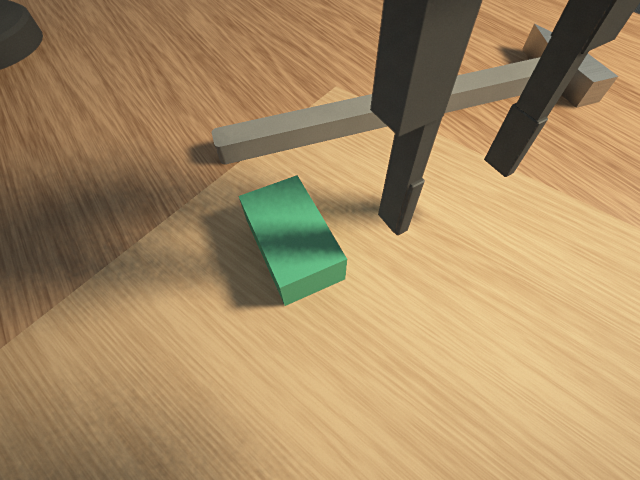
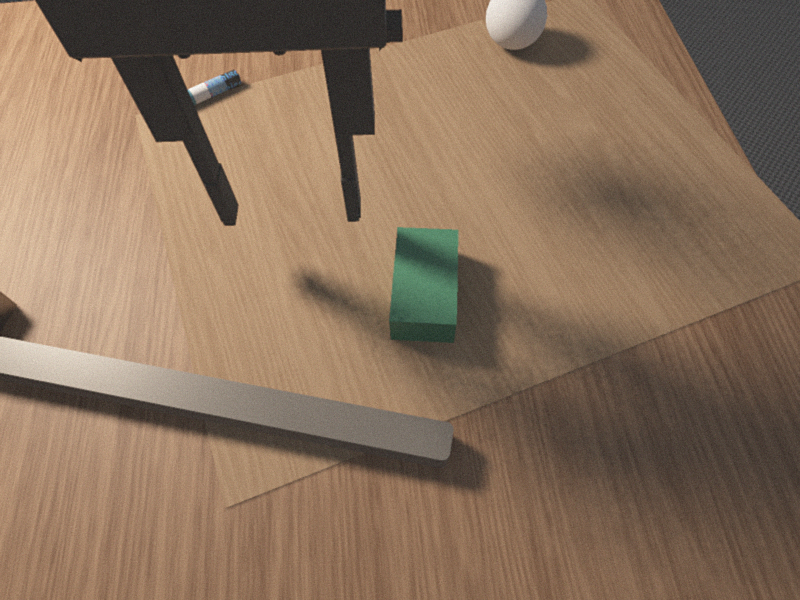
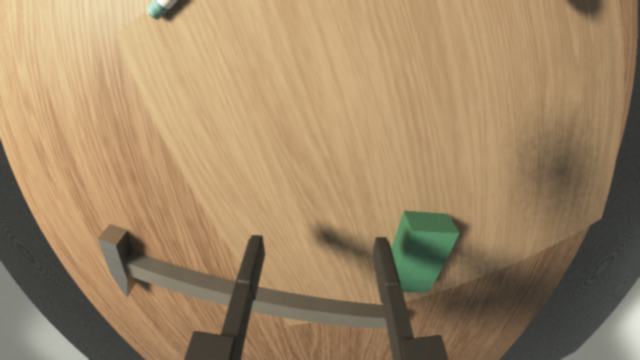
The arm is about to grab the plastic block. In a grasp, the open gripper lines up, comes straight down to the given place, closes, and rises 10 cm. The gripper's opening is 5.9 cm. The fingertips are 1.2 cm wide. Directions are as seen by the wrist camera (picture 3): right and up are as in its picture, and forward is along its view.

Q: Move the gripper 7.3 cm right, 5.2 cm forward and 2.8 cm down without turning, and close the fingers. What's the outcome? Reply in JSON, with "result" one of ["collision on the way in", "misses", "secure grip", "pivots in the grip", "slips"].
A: {"result": "secure grip"}

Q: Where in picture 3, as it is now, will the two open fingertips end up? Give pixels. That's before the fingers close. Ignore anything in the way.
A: (376, 264) and (447, 260)

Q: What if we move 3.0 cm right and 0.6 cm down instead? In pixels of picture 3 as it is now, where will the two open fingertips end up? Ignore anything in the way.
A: (320, 257) and (424, 255)
